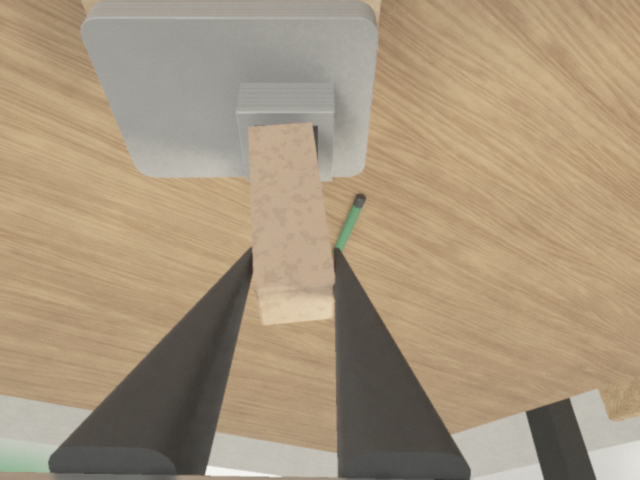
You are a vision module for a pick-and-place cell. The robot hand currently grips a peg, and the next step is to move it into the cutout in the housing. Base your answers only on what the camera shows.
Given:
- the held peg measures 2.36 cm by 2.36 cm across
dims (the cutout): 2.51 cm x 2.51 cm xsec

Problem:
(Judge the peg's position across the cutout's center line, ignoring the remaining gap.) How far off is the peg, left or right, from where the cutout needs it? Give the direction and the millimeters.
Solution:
2.3 mm left
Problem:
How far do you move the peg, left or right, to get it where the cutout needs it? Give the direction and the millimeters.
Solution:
2.3 mm right
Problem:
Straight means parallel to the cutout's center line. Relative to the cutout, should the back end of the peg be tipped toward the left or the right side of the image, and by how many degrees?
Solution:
Toward the left side, 6 degrees
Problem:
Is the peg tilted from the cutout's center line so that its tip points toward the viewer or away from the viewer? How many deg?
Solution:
2° toward
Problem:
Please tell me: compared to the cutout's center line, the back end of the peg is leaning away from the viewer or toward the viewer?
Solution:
away
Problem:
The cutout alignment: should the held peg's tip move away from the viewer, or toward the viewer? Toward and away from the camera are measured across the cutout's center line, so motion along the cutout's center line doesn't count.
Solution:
away
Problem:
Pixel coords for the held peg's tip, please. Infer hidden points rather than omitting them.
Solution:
(281, 146)
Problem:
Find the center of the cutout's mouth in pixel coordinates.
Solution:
(287, 149)
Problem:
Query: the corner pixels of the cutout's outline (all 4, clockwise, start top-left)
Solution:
(253, 125), (318, 125), (318, 171), (259, 172)
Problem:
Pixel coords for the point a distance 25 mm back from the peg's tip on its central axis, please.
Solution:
(286, 194)
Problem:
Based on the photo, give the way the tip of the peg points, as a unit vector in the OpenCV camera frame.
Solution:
[-0.11, -0.81, 0.57]
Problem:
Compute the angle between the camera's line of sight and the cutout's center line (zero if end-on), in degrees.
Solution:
42
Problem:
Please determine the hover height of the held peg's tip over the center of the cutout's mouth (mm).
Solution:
5.6
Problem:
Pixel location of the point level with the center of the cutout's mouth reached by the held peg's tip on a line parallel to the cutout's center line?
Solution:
(282, 137)
